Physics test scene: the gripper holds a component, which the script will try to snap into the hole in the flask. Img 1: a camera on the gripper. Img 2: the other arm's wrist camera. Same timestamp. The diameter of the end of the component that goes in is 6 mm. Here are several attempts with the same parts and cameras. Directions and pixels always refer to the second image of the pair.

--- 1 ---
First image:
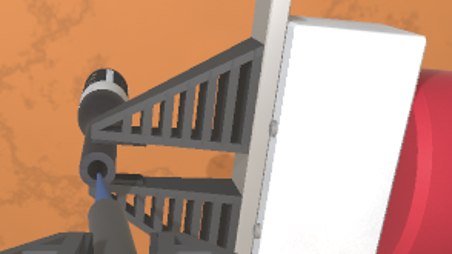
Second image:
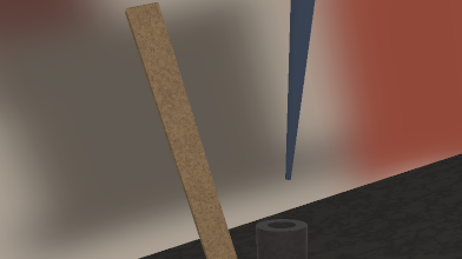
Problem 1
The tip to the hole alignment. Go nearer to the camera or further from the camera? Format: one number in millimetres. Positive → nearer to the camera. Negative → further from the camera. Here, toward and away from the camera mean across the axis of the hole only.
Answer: -0.8
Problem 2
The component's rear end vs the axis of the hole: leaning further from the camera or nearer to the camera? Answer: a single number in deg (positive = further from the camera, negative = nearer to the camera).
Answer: -4
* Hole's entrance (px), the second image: (281, 224)

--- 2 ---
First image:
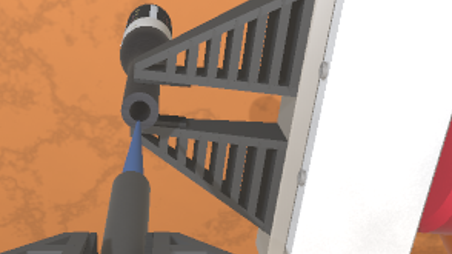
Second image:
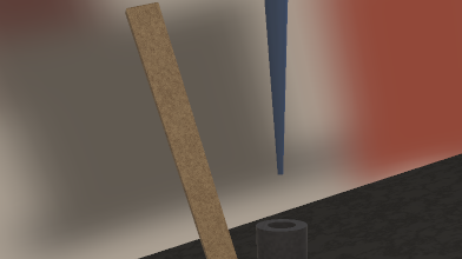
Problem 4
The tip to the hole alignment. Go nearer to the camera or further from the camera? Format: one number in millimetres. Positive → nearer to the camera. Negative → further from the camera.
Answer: 0.0
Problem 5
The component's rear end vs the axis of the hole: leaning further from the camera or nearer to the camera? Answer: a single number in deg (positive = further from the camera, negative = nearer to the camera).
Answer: 0
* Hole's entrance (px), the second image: (281, 224)

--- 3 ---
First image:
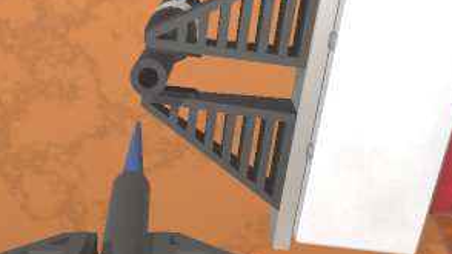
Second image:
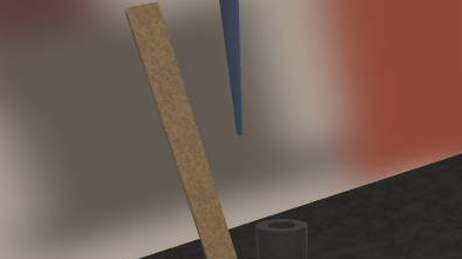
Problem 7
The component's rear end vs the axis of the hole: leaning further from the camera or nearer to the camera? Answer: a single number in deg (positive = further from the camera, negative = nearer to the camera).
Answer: -6
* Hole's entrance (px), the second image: (281, 224)
